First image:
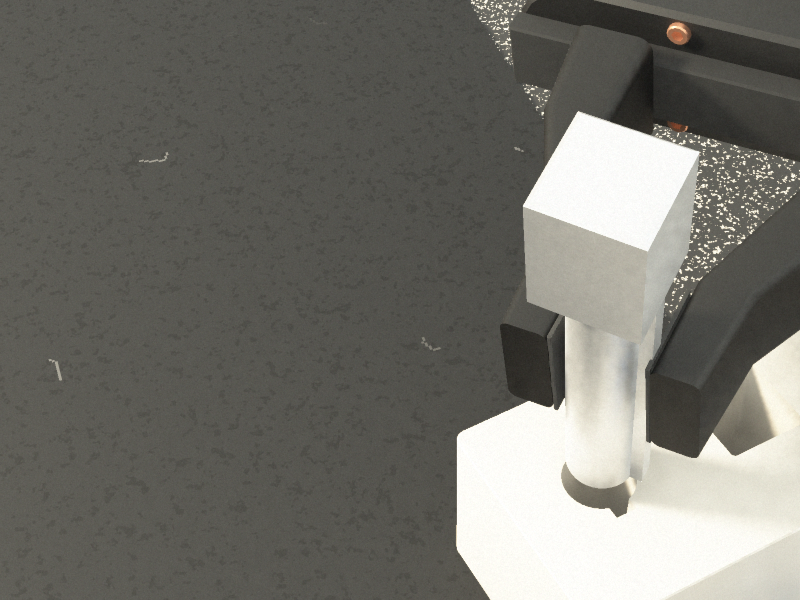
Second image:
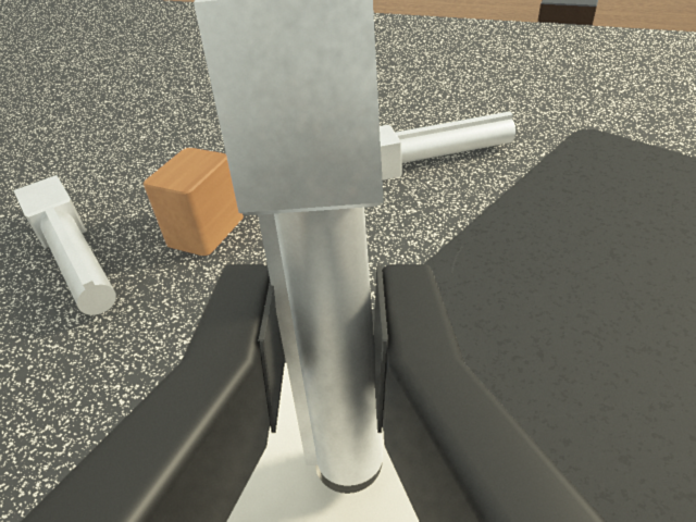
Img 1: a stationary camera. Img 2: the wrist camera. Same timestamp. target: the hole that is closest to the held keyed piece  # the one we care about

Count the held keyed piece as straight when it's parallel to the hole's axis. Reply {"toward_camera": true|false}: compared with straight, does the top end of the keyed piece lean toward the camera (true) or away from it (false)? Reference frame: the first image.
{"toward_camera": true}
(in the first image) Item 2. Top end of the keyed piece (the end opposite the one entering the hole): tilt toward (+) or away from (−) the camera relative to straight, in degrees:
10°
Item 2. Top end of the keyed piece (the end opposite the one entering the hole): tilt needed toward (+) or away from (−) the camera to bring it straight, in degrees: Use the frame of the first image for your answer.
-10°
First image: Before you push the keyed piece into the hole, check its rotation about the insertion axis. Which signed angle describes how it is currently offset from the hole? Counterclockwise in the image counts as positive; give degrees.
+33°
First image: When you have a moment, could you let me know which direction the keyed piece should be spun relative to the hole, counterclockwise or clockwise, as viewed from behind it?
Clockwise
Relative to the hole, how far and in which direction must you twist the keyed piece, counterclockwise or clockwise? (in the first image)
Twist it 33° clockwise.
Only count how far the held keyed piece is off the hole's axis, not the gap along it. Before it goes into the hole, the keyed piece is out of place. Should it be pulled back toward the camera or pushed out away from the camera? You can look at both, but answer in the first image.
Pulled back
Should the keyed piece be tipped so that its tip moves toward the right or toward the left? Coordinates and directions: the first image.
Its tip should move toward the left.
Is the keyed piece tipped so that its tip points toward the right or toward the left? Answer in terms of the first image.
Its tip points toward the right.
